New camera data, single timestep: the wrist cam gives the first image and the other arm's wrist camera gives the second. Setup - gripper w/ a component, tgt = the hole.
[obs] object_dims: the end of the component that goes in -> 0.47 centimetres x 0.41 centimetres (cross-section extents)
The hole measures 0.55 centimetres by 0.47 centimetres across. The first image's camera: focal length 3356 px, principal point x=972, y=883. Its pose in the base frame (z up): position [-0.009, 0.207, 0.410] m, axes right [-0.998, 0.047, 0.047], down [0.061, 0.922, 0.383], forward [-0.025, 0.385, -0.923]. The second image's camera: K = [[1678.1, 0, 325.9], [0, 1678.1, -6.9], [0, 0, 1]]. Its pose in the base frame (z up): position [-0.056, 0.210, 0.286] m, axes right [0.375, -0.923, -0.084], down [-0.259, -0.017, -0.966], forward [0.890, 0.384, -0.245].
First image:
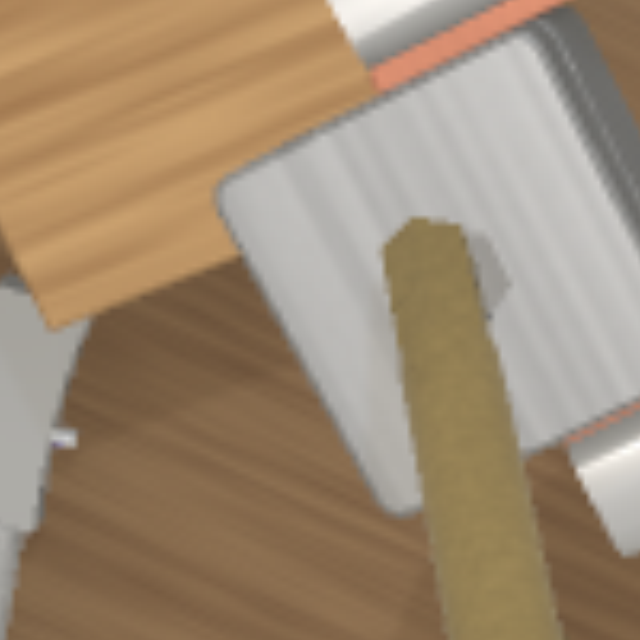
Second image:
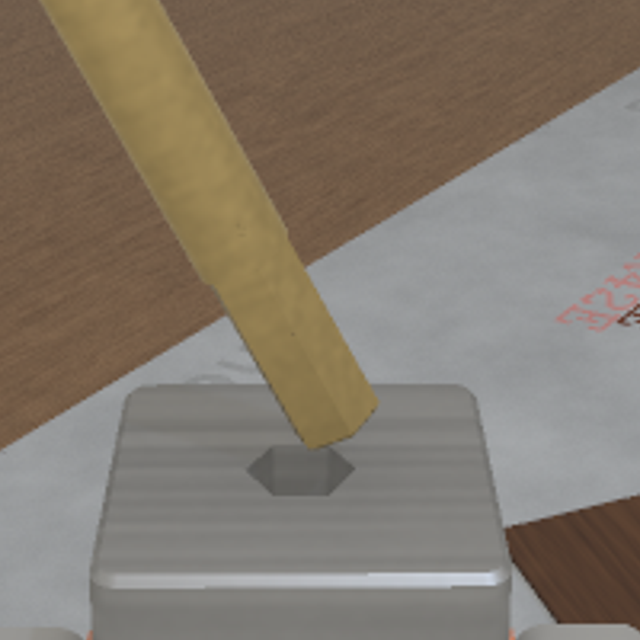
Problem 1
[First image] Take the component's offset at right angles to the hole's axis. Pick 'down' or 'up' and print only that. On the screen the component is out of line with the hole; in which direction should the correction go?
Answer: down

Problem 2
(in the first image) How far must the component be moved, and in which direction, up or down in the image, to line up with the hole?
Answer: 1.6 mm down

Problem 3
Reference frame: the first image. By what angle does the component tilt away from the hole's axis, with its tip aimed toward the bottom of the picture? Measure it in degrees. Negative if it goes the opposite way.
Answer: -24

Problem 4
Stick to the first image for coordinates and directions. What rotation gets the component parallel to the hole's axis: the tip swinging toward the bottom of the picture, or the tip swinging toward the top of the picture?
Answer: Down

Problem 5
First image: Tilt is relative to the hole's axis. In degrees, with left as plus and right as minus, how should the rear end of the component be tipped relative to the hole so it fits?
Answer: +12°

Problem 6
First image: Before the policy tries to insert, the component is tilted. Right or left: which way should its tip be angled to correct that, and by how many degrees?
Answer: Right, 12 degrees

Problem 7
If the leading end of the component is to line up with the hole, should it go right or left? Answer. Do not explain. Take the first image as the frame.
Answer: Right

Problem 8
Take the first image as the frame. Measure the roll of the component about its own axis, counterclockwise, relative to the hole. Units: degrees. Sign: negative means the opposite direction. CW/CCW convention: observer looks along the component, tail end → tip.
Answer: -11

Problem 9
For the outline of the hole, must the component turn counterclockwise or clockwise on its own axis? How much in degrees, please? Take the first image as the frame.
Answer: 11 degrees counterclockwise
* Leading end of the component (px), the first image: x=427, y=253
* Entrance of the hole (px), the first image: x=456, y=280
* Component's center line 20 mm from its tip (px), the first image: x=474, y=489
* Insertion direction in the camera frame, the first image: [-0.02, -0.30, 0.95]
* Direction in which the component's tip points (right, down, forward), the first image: [-0.22, -0.66, 0.72]
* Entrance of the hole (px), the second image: x=300, y=469
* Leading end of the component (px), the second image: x=339, y=422
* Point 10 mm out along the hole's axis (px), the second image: x=300, y=281
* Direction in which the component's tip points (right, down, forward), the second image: [0.45, 0.86, 0.24]
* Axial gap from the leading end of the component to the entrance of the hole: 2.4 mm
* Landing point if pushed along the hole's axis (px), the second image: x=339, y=466
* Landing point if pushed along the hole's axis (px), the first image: x=434, y=247
